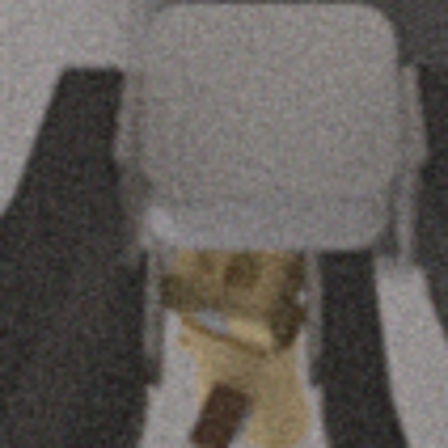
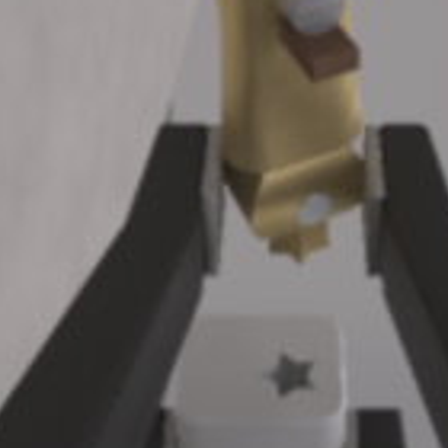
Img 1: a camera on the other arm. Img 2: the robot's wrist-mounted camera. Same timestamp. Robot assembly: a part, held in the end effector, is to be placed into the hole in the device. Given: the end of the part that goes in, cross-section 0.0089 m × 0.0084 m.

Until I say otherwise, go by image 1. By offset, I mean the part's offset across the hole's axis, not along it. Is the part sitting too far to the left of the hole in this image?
Yes

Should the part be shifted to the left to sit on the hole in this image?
No

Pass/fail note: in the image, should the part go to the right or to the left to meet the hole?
To the right

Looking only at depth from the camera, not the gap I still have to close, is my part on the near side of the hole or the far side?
It's on the far side.

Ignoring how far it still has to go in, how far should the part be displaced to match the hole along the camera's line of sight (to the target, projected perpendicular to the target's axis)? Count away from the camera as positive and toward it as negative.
-2 mm

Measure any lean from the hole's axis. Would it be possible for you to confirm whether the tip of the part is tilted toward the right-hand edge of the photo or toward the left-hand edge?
It is tilted toward the left-hand edge.

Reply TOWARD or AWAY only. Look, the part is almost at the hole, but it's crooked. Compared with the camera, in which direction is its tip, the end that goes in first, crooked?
AWAY
